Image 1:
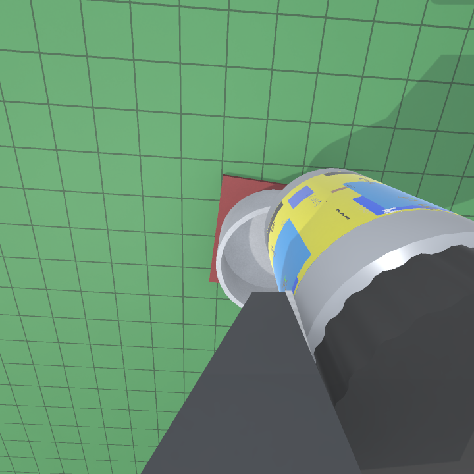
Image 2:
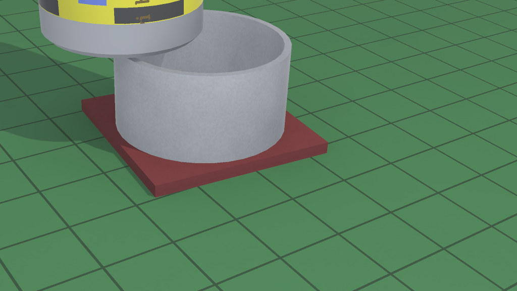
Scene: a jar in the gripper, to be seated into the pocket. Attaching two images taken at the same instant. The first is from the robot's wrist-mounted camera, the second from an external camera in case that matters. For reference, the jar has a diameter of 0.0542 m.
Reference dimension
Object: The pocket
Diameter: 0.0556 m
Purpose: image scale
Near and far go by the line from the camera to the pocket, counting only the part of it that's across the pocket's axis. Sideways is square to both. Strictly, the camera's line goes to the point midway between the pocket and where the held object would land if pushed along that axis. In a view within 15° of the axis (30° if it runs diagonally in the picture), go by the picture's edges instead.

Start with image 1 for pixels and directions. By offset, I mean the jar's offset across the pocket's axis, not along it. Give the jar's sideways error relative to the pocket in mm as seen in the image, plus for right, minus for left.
+26 mm
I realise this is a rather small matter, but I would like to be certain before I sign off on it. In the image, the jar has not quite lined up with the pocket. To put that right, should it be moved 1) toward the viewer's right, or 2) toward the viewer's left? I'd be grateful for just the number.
2
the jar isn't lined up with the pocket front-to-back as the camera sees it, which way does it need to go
back, away from the camera
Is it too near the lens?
Yes
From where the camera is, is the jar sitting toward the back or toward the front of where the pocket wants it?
front
